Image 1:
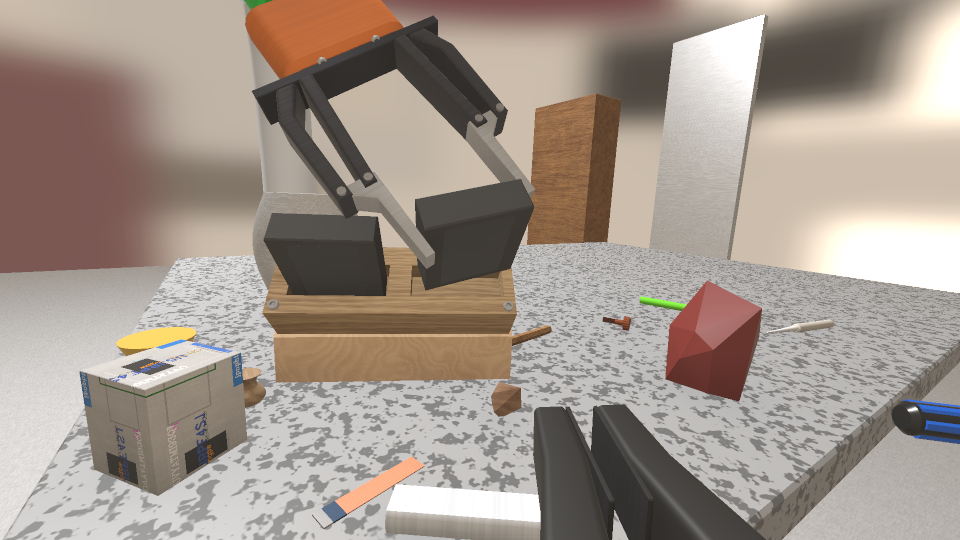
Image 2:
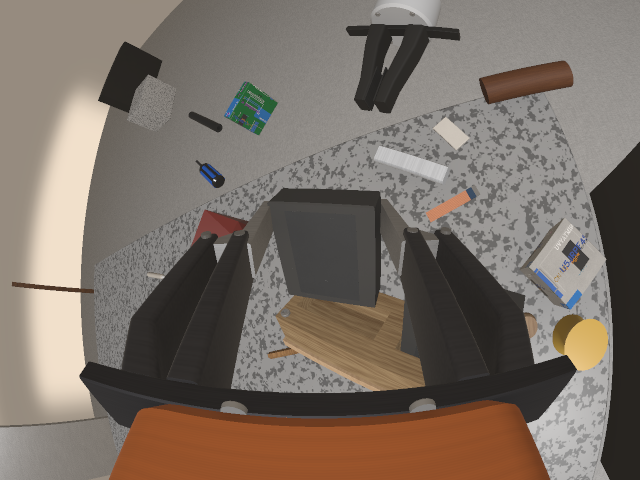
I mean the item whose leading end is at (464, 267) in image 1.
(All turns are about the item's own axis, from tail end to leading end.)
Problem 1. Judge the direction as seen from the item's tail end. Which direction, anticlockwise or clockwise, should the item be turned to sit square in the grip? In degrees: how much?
Anticlockwise, 19°

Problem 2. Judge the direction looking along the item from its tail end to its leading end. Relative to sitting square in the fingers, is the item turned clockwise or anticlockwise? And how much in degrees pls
Clockwise, 19°

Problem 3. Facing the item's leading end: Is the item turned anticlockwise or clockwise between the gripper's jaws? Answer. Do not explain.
Anticlockwise

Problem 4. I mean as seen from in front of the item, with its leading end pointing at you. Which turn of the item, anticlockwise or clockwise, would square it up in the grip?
Clockwise
